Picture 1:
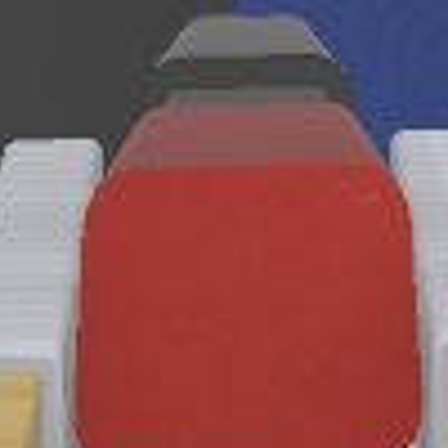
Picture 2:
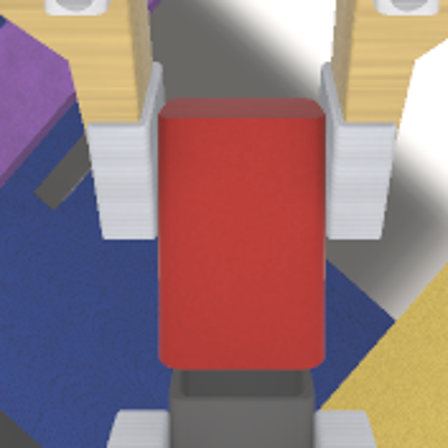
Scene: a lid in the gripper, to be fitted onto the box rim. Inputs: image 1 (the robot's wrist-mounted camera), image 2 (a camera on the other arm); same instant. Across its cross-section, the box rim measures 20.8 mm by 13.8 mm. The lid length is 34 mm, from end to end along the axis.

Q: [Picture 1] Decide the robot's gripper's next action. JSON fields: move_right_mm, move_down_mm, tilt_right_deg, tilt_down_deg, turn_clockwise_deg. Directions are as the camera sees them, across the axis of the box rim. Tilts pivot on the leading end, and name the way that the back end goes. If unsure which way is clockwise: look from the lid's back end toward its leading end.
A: {"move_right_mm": 0.0, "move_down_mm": 0.0, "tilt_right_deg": 0, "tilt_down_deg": 0, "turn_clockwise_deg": 0}

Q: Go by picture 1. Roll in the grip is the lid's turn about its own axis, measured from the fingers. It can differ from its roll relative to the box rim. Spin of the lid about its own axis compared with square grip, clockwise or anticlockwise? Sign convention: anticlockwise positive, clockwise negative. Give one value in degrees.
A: 0
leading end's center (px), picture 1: (247, 204)
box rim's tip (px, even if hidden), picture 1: (247, 194)
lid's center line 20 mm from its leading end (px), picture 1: (247, 257)
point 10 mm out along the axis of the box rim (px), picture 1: (247, 216)
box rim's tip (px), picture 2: (241, 369)
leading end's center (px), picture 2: (241, 335)
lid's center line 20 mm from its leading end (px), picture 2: (241, 202)
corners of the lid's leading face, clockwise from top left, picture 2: (169, 306), (313, 306), (328, 371), (155, 371)
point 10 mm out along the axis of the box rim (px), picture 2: (241, 302)
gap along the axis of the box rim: 5 mm
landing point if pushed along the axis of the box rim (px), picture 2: (241, 369)
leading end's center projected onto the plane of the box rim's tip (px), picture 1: (247, 194)
